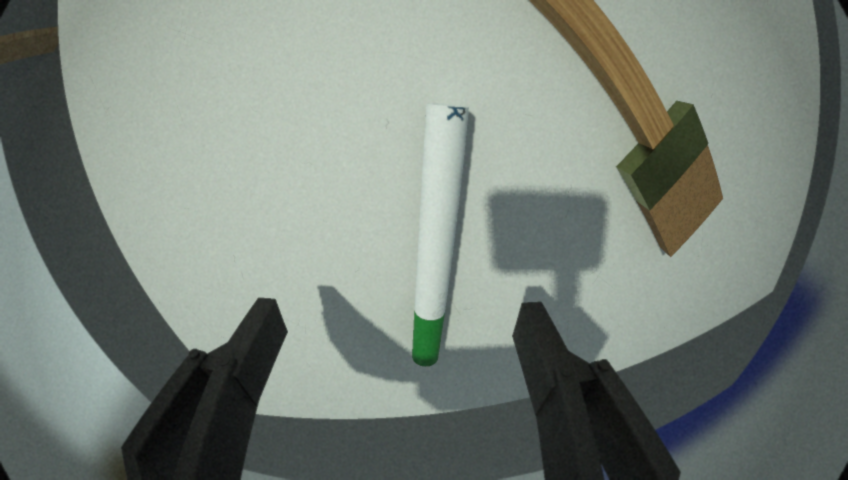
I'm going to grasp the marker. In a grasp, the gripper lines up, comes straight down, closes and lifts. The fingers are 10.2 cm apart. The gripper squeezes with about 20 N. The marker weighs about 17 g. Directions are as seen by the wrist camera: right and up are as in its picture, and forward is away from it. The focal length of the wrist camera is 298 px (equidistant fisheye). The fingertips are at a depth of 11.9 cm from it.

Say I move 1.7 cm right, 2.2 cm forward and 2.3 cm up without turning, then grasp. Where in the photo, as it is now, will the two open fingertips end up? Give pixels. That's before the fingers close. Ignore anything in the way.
[331, 262] and [537, 263]

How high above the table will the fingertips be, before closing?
0.6 cm

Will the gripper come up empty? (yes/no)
no

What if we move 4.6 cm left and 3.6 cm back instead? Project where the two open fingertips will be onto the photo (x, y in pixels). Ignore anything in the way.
[154, 323] and [400, 356]

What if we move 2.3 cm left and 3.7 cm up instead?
[238, 233] and [465, 234]

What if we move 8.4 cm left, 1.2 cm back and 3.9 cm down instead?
[158, 370] and [319, 410]

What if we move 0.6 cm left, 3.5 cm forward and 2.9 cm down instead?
[303, 350] and [483, 355]

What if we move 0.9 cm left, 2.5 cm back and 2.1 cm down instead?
[241, 378] and [507, 393]

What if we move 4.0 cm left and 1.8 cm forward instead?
[234, 302] and [422, 312]
